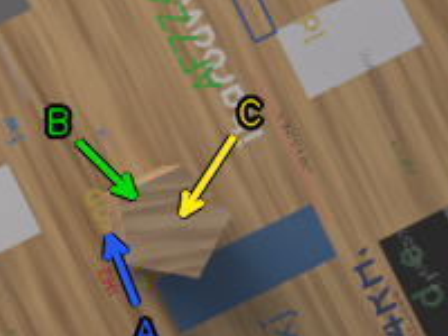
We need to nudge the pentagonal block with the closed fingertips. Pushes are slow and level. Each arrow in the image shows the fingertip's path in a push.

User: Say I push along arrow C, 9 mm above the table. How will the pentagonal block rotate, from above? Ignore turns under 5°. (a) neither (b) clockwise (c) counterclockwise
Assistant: b
